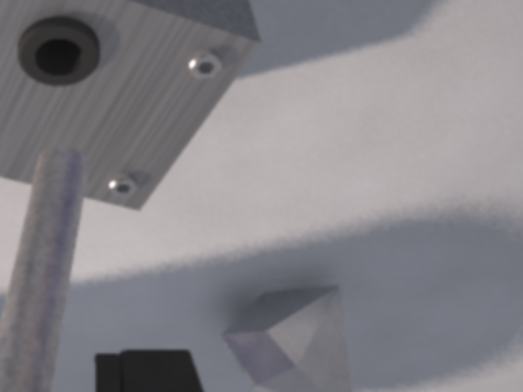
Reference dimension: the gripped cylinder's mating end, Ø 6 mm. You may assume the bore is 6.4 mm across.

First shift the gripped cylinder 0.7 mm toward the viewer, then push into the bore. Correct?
Not yet. Swing the gripped cylinder's rear end 9.6° to the right, pivoting on its leading end. Then make that move, and slide it straight in.

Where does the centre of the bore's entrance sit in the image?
[59, 57]

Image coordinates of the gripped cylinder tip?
[63, 163]

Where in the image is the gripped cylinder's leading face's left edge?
[38, 161]

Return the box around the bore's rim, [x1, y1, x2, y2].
[34, 38, 83, 76]

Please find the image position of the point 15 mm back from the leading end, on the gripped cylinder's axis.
[42, 269]

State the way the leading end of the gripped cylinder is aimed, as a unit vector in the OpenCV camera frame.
[0.14, -0.71, 0.69]

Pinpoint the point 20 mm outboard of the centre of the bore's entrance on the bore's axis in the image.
[62, 171]

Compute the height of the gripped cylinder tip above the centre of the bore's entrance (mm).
18.1

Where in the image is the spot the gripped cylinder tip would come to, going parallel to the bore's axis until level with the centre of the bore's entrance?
[60, 61]
